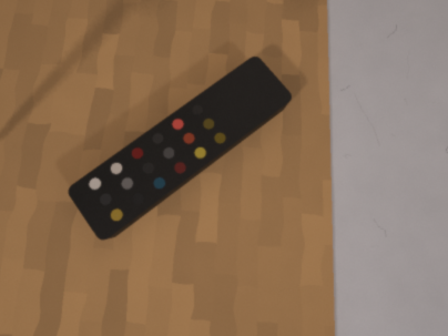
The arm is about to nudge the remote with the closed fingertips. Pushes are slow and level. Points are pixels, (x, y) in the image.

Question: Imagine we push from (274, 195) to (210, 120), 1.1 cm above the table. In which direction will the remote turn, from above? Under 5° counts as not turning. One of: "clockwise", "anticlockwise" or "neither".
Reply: anticlockwise
